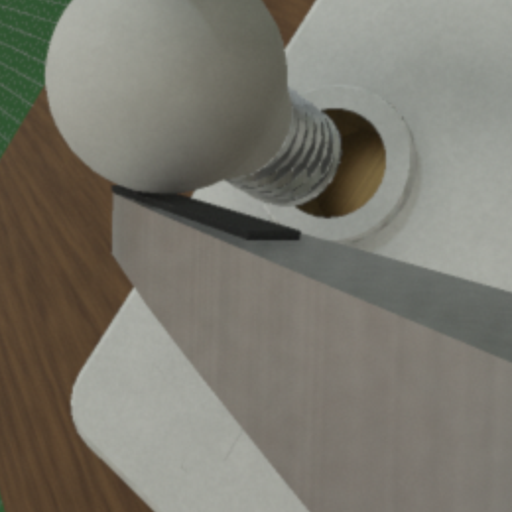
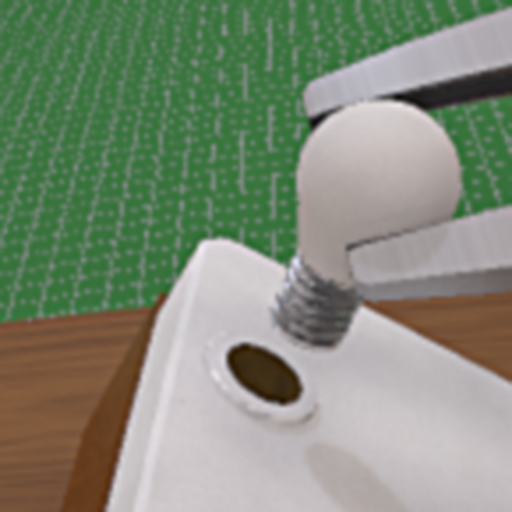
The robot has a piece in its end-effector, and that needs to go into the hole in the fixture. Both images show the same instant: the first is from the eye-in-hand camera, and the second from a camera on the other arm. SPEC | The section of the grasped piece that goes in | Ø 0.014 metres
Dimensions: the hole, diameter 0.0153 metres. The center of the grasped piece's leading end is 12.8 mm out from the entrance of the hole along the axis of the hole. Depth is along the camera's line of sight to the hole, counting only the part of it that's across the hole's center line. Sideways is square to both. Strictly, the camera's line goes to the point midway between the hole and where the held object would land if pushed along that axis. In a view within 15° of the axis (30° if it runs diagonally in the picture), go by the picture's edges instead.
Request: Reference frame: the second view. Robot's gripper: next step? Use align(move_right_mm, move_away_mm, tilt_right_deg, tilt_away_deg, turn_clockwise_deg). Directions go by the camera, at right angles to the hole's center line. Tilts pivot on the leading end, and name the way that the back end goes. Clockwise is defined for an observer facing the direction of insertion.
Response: align(-1.3, 1.2, 7, -1, 0)
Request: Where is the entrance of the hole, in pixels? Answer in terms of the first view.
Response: [329, 162]
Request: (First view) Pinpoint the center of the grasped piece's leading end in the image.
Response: [291, 156]
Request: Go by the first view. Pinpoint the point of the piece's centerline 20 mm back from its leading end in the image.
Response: [211, 105]
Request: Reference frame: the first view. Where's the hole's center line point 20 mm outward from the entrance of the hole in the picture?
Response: [269, 130]
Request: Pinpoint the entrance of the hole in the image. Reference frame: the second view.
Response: [264, 373]
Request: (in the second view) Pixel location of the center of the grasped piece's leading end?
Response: [304, 328]
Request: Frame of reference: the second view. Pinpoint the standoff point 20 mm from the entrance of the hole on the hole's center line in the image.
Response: [321, 290]
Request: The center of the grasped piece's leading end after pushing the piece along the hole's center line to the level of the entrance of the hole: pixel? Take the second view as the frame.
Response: [268, 380]
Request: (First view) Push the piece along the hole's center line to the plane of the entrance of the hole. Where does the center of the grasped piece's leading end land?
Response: [328, 175]
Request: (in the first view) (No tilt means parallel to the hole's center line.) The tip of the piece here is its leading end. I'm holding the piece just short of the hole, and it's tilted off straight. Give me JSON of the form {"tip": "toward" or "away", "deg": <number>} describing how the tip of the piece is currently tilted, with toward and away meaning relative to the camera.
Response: {"tip": "toward", "deg": 7}
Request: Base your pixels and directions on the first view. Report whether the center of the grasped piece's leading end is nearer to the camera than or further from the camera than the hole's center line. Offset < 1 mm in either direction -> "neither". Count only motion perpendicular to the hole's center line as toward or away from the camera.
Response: neither
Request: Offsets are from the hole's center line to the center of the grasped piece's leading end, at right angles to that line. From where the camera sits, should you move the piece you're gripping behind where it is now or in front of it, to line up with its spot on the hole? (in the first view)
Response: Behind
